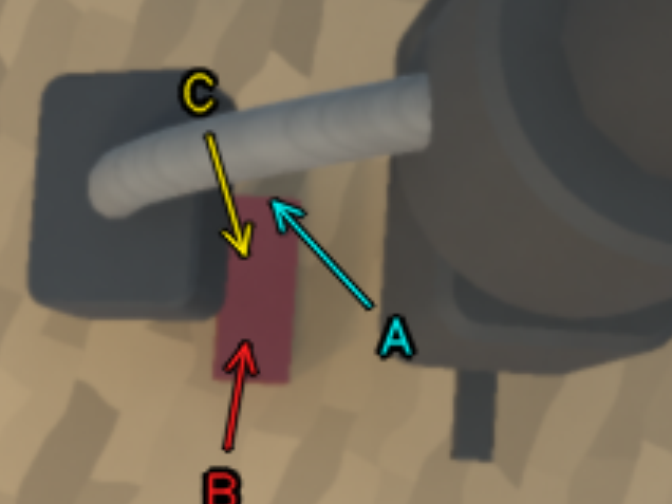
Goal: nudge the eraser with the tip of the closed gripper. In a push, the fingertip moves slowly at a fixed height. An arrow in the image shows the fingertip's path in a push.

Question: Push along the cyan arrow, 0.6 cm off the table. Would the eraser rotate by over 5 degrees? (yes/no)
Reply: yes
